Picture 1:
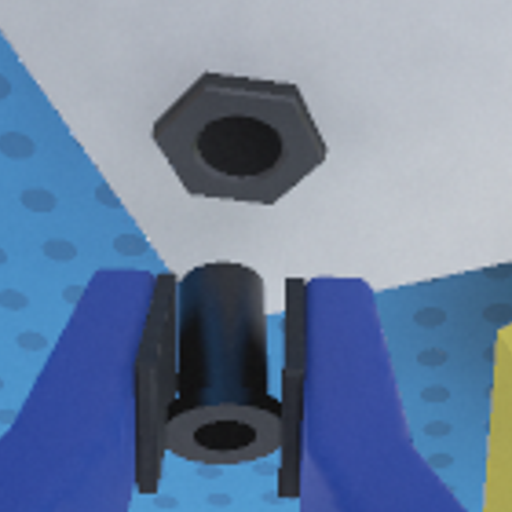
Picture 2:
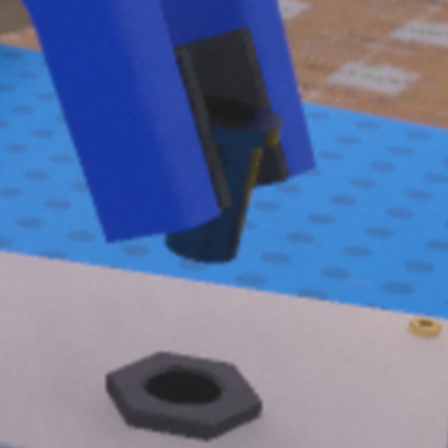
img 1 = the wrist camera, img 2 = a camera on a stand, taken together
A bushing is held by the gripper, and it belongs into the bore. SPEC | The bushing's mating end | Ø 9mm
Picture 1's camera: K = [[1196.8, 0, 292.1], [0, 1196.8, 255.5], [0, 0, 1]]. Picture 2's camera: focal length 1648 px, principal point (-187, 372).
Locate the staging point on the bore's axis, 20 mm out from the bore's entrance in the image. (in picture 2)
(199, 243)

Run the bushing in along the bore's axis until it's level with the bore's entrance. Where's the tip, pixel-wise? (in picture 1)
(232, 155)

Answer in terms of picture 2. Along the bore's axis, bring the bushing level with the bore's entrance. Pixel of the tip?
(185, 389)

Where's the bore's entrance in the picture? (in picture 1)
(239, 150)

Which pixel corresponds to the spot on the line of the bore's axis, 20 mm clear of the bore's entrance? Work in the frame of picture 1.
(229, 284)

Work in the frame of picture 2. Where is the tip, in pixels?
(200, 248)

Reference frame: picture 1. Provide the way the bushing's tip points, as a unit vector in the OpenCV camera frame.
[-0.05, -0.80, 0.59]

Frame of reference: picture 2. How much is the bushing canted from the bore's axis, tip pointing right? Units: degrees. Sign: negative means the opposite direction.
-6

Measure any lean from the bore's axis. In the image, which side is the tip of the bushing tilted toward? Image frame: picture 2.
Left

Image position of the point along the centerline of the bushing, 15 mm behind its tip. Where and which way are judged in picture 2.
(226, 133)

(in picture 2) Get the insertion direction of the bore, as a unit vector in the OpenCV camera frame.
[0.01, 0.88, 0.47]

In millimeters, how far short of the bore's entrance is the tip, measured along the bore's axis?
19.8 mm

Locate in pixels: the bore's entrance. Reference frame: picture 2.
(183, 385)

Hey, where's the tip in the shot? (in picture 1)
(221, 287)

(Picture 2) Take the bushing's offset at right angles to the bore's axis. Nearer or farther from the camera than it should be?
nearer

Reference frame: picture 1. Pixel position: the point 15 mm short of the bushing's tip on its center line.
(224, 413)
